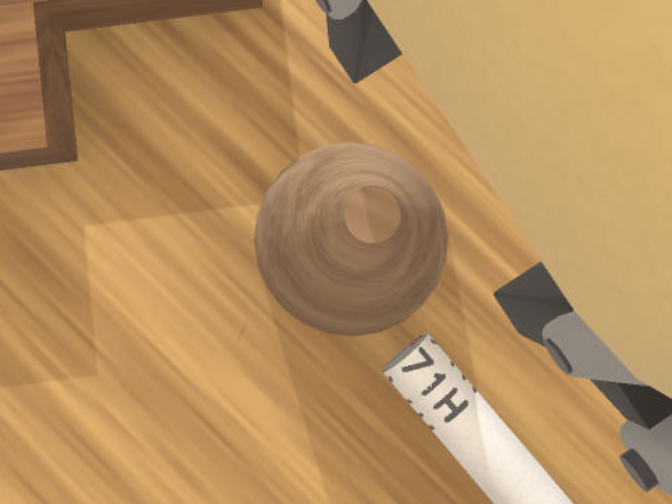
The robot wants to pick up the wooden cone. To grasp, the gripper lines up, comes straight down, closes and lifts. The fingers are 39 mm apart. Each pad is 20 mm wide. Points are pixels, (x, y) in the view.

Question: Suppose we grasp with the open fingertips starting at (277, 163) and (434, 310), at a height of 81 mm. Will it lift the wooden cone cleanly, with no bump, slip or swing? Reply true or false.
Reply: true
